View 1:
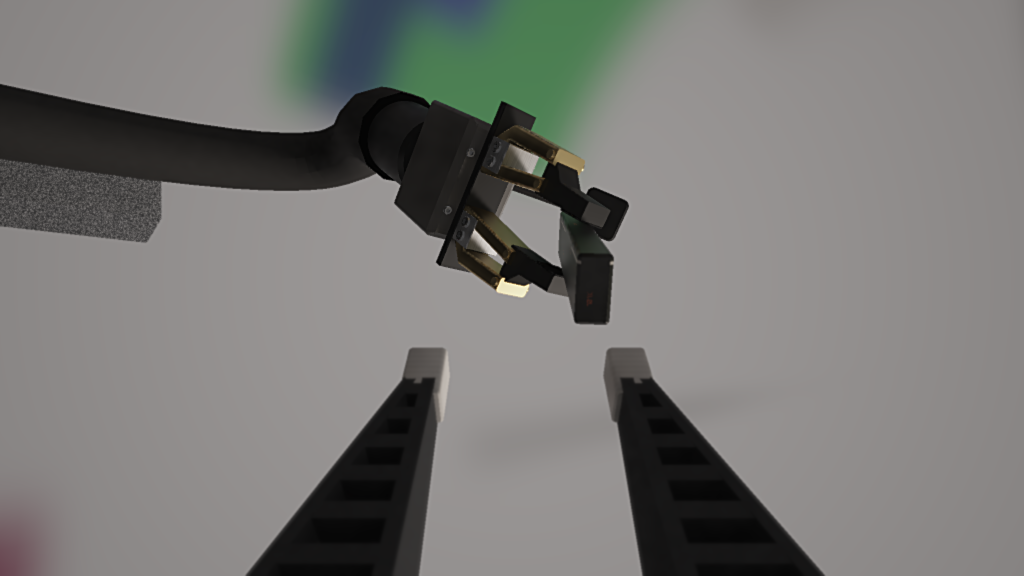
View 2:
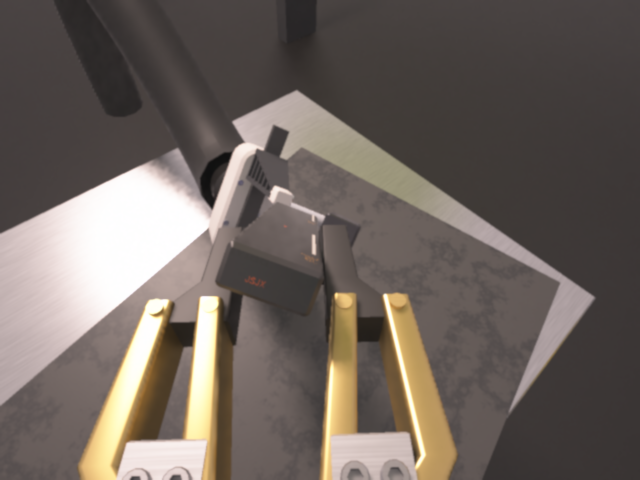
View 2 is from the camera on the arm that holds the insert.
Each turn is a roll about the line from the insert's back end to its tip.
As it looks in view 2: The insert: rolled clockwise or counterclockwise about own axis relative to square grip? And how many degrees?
clockwise, 22°
